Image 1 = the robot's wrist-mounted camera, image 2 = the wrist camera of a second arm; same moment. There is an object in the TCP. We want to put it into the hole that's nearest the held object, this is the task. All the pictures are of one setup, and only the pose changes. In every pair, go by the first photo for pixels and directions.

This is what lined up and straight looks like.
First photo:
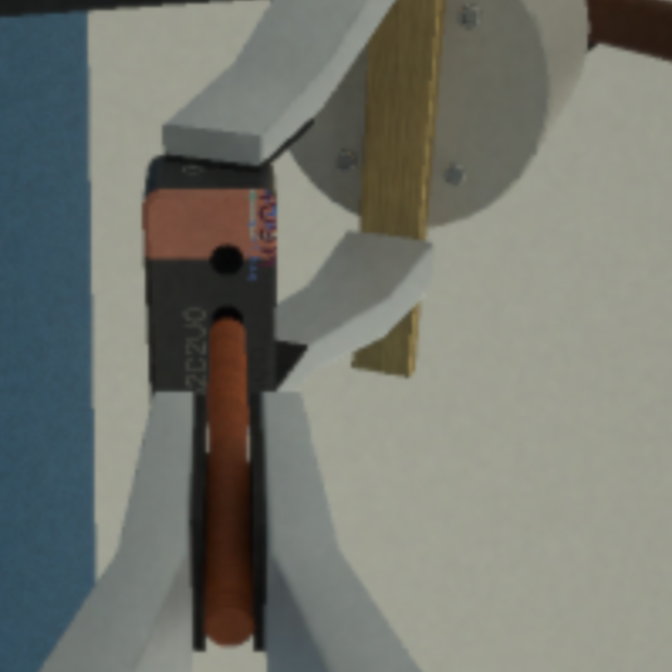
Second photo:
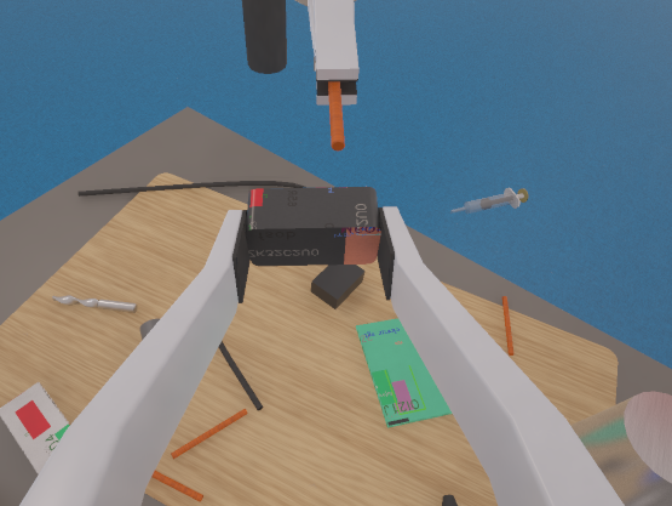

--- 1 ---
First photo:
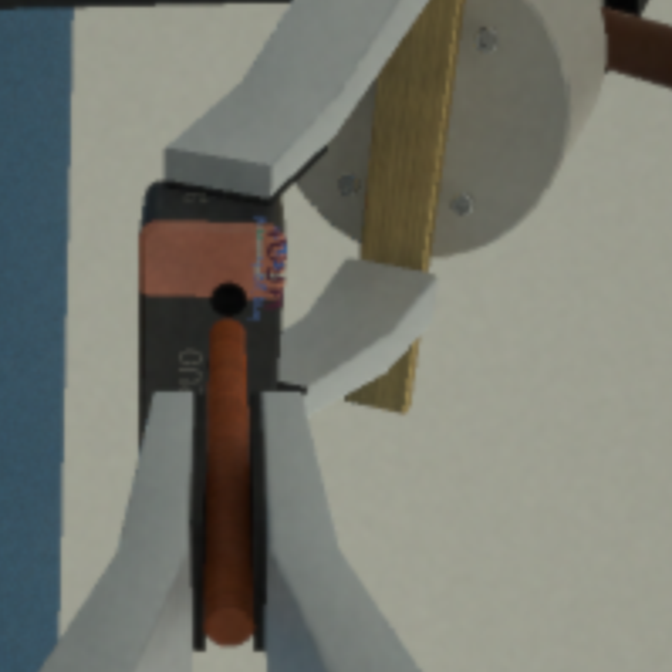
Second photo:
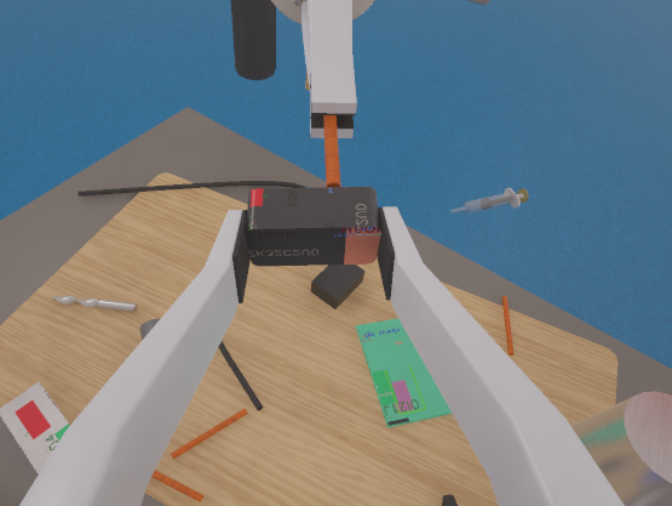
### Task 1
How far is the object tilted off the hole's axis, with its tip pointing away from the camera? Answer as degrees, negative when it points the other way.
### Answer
0

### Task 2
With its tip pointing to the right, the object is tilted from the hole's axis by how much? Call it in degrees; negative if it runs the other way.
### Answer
0

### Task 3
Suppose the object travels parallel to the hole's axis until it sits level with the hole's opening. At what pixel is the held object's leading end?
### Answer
x=227, y=315

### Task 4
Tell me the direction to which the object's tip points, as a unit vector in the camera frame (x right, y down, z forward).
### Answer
[0.00, -0.56, 0.83]

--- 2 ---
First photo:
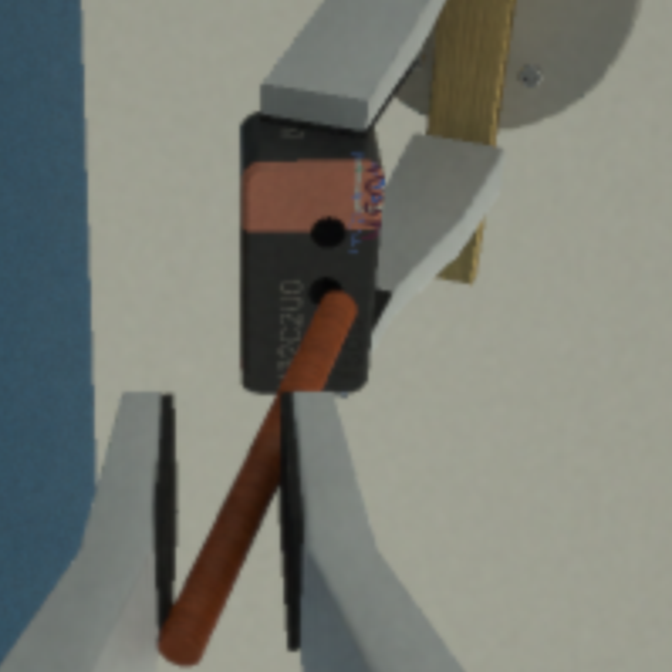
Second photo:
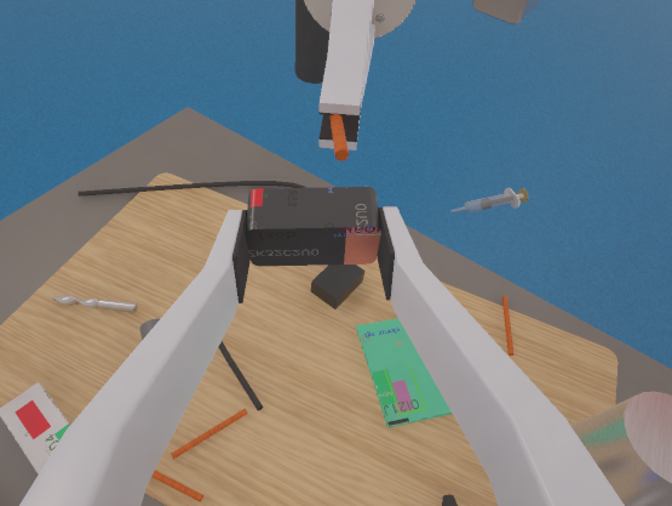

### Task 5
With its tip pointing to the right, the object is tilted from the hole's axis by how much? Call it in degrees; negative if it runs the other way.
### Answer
18

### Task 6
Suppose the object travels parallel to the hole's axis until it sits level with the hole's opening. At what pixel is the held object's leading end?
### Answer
x=329, y=225

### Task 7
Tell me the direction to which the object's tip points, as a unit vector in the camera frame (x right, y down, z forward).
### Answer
[0.31, -0.65, 0.69]

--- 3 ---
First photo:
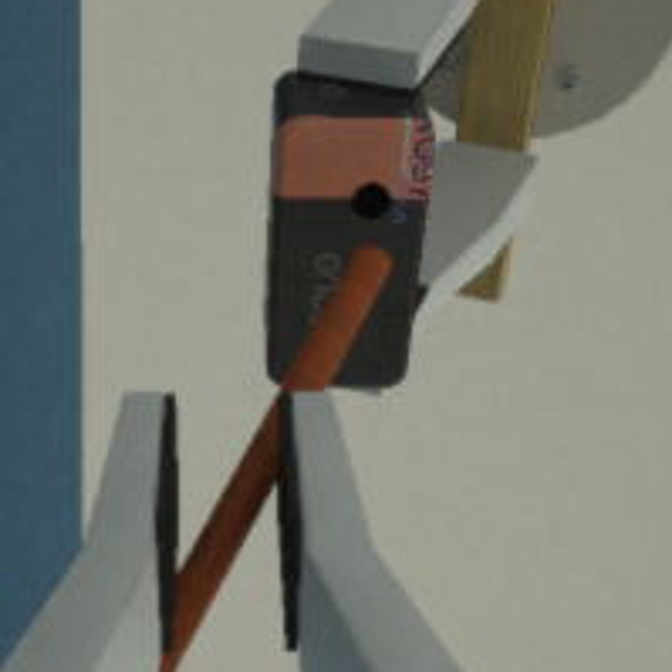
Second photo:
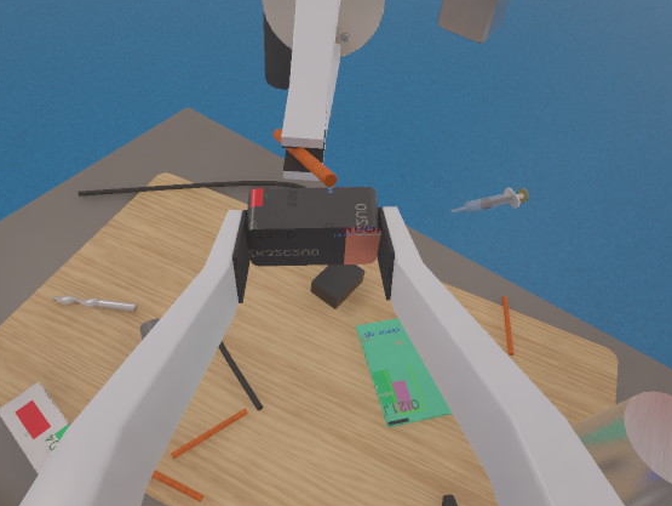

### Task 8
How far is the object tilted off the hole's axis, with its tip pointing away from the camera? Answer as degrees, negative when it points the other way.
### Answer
-14

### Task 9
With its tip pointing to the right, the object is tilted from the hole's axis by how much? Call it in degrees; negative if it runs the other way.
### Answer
30

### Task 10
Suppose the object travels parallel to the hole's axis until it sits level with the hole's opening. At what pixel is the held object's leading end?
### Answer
x=368, y=223

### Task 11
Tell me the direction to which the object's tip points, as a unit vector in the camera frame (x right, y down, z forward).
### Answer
[0.43, -0.79, 0.44]

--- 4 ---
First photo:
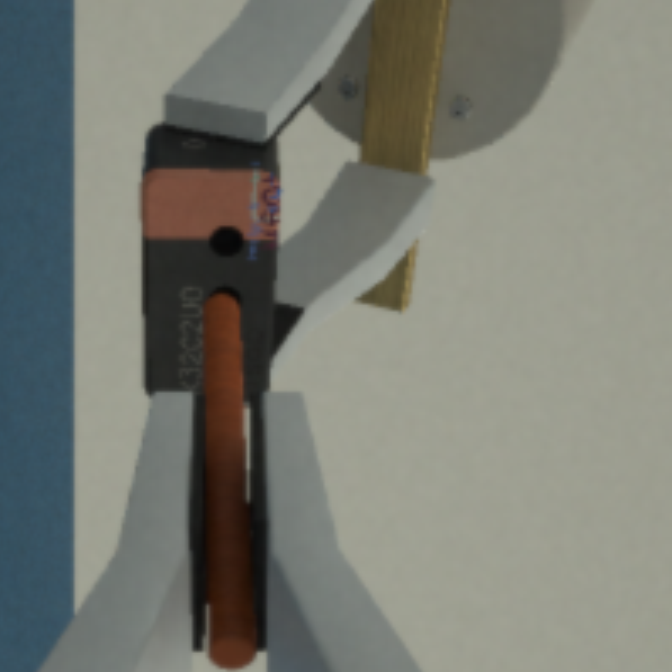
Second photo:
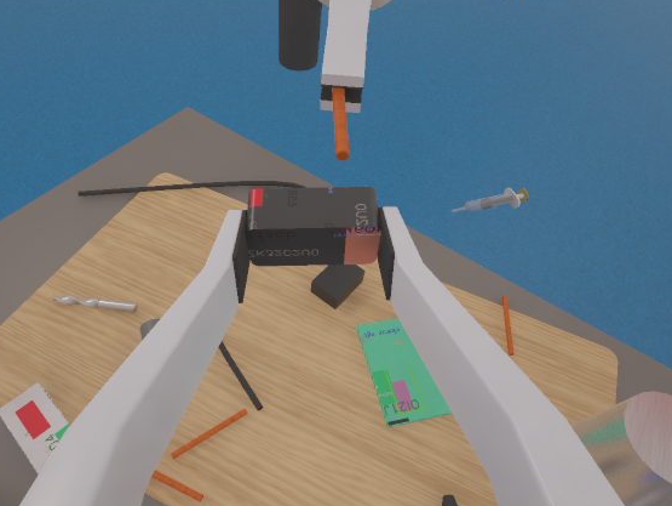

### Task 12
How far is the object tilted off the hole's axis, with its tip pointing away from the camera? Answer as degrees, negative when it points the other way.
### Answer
0

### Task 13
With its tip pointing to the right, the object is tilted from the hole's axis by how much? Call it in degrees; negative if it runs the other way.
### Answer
-1

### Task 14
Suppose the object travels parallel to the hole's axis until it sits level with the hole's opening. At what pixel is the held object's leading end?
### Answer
x=221, y=232

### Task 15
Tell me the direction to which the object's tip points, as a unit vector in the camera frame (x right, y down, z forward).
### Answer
[-0.02, -0.65, 0.76]
